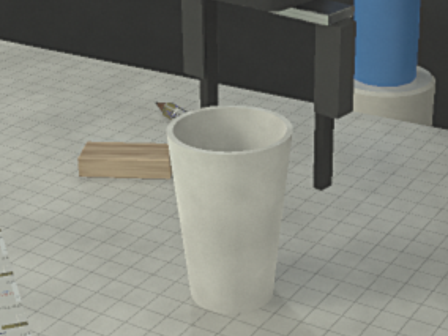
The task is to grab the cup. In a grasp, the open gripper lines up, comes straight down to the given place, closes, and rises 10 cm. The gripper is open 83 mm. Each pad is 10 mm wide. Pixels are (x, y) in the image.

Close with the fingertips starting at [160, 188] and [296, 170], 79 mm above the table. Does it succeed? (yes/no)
yes
